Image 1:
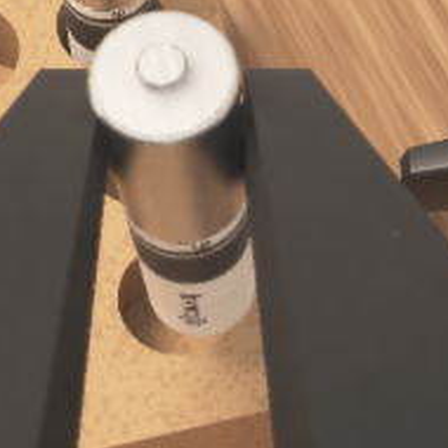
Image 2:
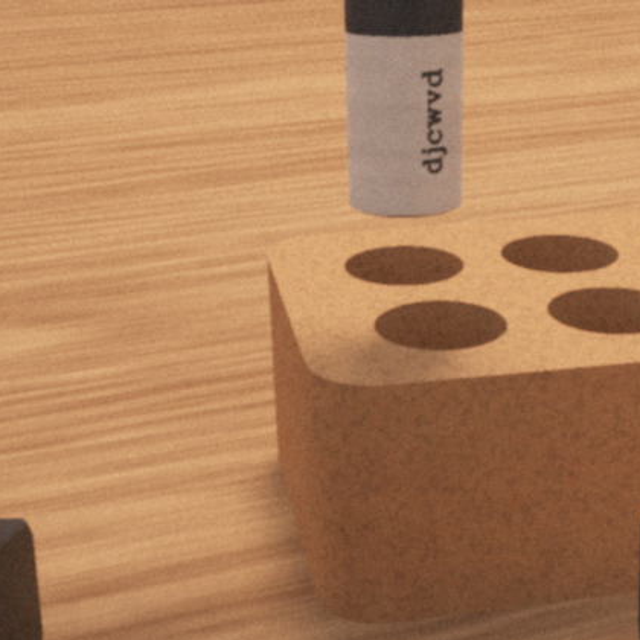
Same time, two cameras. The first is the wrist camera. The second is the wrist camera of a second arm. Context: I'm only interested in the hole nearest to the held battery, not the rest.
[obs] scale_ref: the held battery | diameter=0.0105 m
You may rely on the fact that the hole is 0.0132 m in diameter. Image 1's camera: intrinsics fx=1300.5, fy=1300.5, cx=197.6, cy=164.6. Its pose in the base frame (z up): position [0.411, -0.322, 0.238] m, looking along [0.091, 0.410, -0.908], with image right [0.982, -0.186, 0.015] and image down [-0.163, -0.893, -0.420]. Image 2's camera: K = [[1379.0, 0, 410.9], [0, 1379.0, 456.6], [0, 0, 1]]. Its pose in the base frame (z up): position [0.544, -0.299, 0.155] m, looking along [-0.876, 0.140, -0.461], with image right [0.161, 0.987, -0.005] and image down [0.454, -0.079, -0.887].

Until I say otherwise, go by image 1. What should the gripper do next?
Swing the held battery's top 4 degrees right, pivoting on its tip. Shift the held battery 2.4 mm left and 3.3 mm farther from the camera. Then push it straight in.
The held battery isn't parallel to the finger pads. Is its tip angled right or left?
right
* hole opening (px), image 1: (177, 296)
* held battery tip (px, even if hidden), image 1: (201, 286)
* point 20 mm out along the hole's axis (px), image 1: (177, 227)
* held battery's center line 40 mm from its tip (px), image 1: (167, 100)
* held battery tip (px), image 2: (405, 206)
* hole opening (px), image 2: (440, 324)
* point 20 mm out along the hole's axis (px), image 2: (441, 121)
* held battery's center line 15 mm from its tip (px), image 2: (404, 37)
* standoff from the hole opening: 12.7 mm
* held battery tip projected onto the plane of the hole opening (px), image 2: (406, 333)
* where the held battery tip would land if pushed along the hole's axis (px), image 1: (199, 326)
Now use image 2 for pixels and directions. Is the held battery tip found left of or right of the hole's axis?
left
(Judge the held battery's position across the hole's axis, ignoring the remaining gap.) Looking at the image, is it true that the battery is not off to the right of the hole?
Yes
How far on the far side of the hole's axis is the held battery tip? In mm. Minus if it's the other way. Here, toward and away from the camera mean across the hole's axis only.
-2.3
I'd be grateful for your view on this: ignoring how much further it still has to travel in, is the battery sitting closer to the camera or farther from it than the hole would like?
closer
